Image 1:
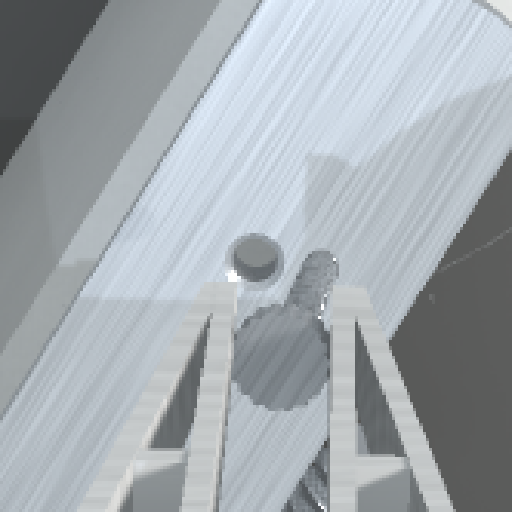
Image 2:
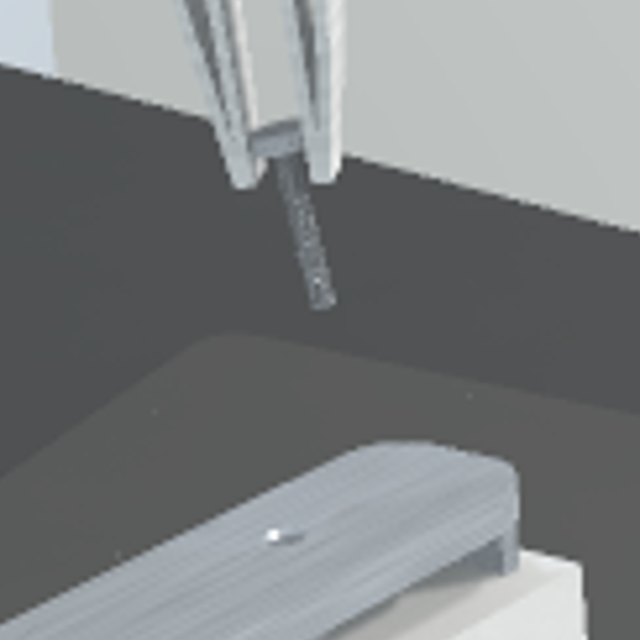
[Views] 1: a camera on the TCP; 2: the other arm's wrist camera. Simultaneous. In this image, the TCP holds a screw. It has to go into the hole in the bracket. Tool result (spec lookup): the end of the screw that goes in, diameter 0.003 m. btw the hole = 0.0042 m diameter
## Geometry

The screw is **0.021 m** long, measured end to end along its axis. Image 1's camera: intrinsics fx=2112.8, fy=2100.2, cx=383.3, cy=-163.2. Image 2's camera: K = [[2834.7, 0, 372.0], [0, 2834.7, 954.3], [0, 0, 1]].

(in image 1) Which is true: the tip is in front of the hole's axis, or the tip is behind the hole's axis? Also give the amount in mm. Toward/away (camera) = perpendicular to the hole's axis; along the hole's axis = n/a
in front, 8.2 mm
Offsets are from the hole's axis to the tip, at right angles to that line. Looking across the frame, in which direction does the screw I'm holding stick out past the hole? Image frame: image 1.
To the right.
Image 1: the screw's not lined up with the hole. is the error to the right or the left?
to the right
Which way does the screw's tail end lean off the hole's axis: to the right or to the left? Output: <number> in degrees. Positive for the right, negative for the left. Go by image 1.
-7.6
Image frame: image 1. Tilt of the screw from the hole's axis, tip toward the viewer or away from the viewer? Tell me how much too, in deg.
toward, 1.3°
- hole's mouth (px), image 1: [254, 262]
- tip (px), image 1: [321, 266]
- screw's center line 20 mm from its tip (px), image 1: [281, 356]
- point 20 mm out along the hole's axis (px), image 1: [245, 335]
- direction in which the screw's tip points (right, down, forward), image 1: [0.11, -0.11, 0.99]
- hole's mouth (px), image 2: [285, 537]
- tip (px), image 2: [324, 305]
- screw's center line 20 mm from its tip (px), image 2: [280, 138]
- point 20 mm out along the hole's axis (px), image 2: [263, 378]
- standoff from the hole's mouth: 25.9 mm
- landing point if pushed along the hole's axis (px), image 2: [349, 510]
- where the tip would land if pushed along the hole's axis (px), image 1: [323, 180]
